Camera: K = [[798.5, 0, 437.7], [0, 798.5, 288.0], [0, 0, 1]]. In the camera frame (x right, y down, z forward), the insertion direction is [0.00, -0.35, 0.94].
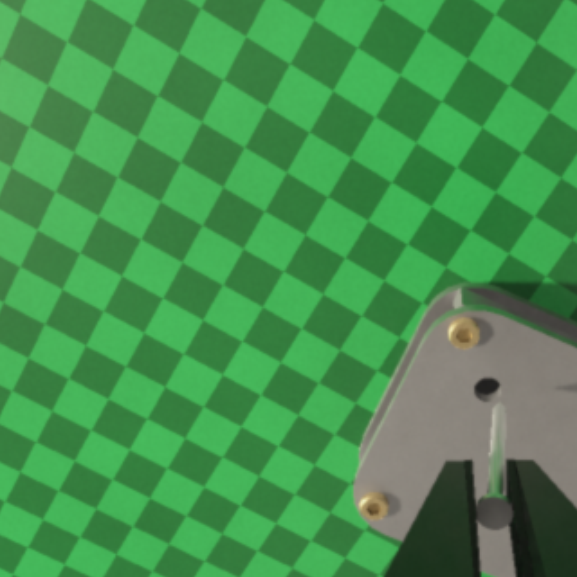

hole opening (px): (487, 389)
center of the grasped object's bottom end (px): (500, 402)
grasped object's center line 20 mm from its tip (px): (497, 459)
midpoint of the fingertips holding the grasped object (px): (489, 479)
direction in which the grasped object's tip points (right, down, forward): [0.10, -0.28, 0.96]
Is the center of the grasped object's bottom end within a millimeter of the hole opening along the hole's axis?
no
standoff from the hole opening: 6 mm
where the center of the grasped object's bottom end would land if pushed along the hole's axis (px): (497, 386)
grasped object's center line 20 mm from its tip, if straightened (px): (510, 468)
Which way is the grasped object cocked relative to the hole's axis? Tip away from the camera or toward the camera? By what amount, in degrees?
4.9° away
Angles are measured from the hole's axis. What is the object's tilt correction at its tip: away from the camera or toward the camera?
The tip needs 4.9° toward the camera.
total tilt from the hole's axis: 6.9°
